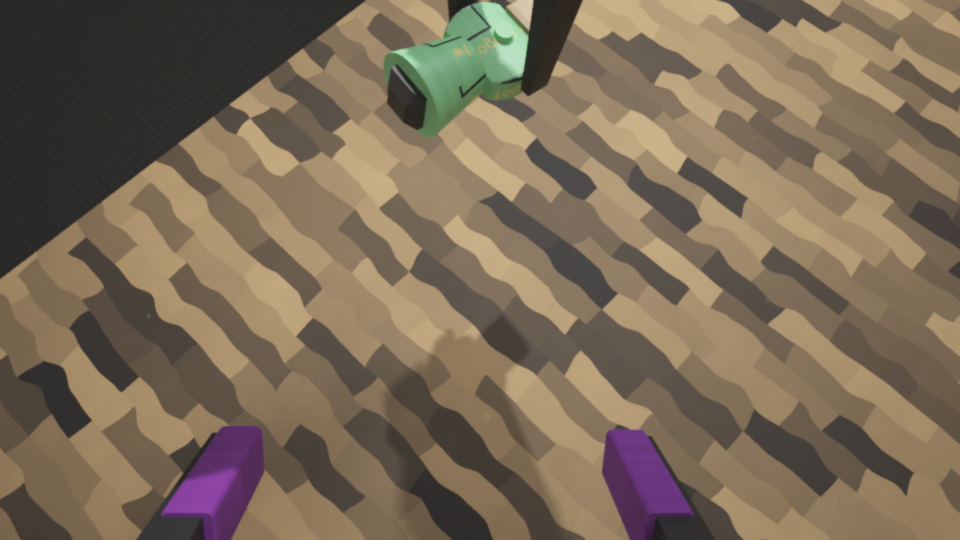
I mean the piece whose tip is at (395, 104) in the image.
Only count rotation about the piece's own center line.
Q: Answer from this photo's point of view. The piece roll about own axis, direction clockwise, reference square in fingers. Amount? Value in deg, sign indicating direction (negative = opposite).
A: 7
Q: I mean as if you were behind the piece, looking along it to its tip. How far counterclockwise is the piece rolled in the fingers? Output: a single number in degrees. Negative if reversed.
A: 7
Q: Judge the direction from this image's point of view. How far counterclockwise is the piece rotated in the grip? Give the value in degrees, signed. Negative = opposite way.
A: -7
